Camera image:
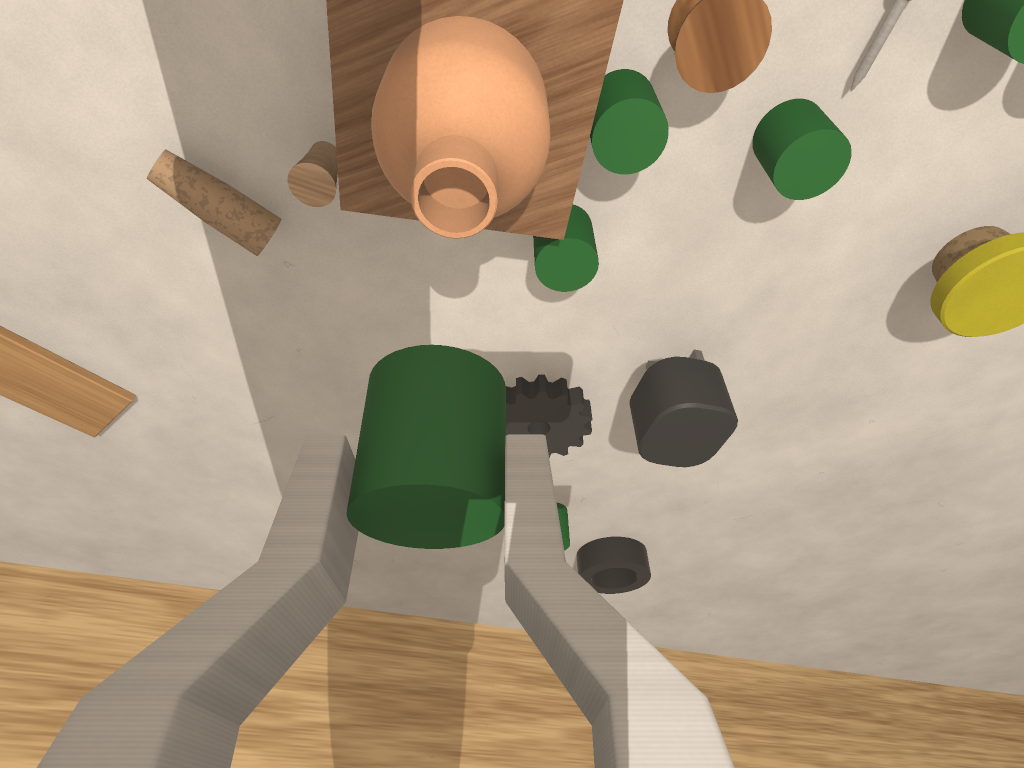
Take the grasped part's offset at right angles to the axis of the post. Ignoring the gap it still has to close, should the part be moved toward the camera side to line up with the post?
Yes

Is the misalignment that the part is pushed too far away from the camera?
Yes

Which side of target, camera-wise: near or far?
Far.

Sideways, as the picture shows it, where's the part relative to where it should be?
Too far right

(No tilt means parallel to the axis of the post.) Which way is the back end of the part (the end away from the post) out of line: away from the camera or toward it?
Away from the camera
